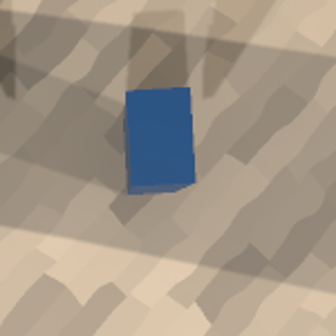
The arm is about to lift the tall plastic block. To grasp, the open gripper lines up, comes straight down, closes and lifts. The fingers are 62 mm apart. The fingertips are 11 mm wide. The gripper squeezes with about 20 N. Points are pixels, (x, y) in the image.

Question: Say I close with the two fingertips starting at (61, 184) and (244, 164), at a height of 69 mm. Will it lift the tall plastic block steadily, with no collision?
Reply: Yes
